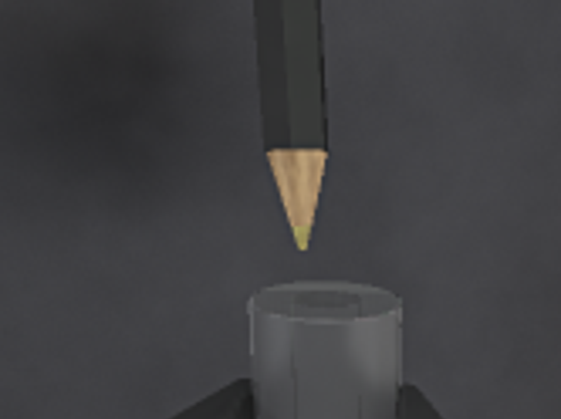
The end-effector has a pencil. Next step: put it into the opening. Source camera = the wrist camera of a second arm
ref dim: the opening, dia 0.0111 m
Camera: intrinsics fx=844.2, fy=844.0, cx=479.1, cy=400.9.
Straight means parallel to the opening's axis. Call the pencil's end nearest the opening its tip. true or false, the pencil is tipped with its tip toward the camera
true
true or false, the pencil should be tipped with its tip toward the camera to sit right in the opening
false
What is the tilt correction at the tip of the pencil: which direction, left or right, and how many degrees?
Left, 3°
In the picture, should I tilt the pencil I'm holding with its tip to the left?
Yes
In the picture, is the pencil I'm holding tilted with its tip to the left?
No
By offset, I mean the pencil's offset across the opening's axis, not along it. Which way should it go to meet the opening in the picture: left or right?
Right
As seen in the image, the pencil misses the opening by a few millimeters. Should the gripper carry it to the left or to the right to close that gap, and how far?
To the right, 3.6 mm
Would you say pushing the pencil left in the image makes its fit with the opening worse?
Yes
